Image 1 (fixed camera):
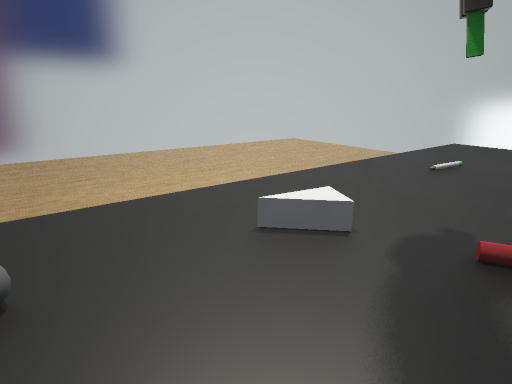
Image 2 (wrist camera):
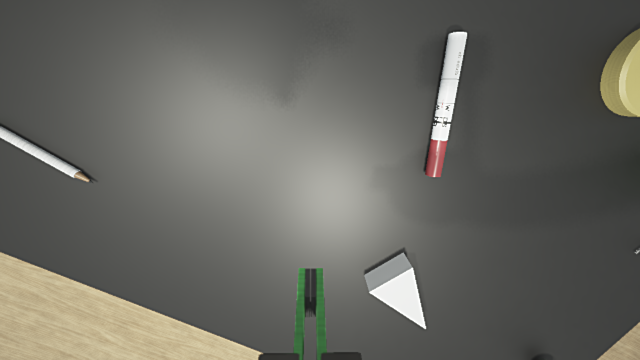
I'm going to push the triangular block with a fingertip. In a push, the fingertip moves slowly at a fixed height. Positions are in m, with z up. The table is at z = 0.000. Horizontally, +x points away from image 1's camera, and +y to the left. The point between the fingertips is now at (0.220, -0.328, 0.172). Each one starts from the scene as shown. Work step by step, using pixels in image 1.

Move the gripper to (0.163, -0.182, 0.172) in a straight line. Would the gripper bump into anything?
Path of the gripper's tip: (474, 56) to (352, 46)
Height above the table: 0.172 m to 0.172 m
Nothing is in the way.
Answer: No.

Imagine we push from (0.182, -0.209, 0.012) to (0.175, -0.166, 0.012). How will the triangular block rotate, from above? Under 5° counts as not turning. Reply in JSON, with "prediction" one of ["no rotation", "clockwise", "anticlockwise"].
Center of mass: (313, 208)
Path: (359, 209) to (320, 211)
Looking along the push, its line passes 0.001 m right of the center of mass.
That leaves almost no lever to turn it.
Answer: {"prediction": "no rotation"}

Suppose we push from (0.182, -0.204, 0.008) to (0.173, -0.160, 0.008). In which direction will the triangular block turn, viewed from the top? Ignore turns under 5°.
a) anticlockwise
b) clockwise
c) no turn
Center of mass: (313, 208)
Path: (353, 213) to (314, 215)
The line of the push goes through the center of mass.
That leaves almost no lever to turn it.
Answer: c

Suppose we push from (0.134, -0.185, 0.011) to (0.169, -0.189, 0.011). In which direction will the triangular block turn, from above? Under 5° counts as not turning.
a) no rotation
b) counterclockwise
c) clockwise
Center of mass: (313, 208)
Path: (348, 227) to (342, 214)
Looking along the push, its line passes 0.031 m right of the center of mass.
Pushing on the right turns it counterclockwise.
Answer: b

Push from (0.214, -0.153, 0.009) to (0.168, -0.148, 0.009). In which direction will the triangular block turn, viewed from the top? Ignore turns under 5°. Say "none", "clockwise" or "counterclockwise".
Center of mass: (313, 208)
Path: (302, 202) to (303, 215)
Looking along the push, its line passes 0.009 m right of the center of mass.
Pushing on the right turns it counterclockwise.
Answer: counterclockwise
